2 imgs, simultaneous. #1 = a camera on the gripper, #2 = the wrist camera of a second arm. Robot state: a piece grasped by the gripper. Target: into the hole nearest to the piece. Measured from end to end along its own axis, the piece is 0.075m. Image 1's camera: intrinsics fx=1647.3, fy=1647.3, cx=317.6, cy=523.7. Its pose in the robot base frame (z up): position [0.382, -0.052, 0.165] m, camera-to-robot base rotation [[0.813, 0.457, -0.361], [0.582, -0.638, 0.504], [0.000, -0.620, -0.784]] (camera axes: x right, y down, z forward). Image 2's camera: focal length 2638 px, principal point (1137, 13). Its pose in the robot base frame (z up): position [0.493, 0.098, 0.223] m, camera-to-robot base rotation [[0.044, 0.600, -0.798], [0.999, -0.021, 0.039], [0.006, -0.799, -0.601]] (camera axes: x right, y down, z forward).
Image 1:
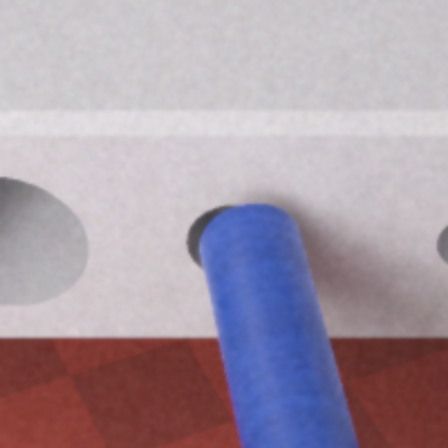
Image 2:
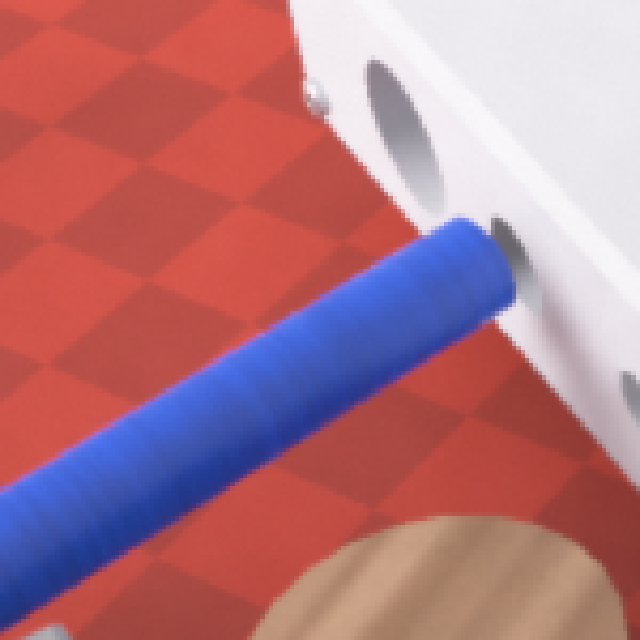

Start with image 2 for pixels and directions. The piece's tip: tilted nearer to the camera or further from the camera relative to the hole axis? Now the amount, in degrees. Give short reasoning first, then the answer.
If it were straight, the piece would be seen about 75° from end-on
It's seen about 67° from end-on
Its back end leans 75 - 67 = 8° nearer to the camera, so its tip points further from the camera
=> further, 8°
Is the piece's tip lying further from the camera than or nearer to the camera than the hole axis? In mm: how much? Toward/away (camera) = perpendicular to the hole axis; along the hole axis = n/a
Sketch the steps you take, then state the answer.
Image 2: tip at (482, 262), hole at (515, 264)
Image 1: tip at (249, 243), hole at (237, 243)
Let g be the gap along the axis, d the offset away from image 2's camera, and s the offset downward in image 2
s ≈ -1.5 mm
In image 2 it looks 2.7 mm out along the axis: 0.96 g + 0.27 d = 2.7
In image 1 it looks 1.3 mm across the axis (right is positive): -0.68 d + 0.73 s = 1.3
Solving: g = 3.8 mm, d = -3.5 mm
=> nearer, 3.5 mm
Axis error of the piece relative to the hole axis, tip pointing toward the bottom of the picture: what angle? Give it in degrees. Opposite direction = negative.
-7
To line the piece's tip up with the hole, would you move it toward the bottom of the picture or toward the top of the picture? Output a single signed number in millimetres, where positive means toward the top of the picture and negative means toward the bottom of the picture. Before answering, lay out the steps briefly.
Tip at (482, 262), hole at (515, 264)
Gap along the axis ≈ 3.8 mm
Pushed straight in, it lands at (518, 246)
Its miss has a component of 15.5 px toward the top of the picture
Scale that way ≈ 10.38 px/mm
Offset = 15.5 / 10.38 = 1.5 mm
=> -1.5
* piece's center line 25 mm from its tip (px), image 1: (294, 425)
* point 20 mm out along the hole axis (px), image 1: (230, 385)
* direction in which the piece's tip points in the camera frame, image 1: [-0.19, -0.77, 0.61]
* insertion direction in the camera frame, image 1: [0.00, -0.78, 0.62]
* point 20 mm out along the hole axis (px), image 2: (321, 353)
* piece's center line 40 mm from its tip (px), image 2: (105, 496)
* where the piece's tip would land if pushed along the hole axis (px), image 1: (250, 218)
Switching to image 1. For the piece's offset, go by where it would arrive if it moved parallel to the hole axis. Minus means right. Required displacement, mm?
1.3 mm
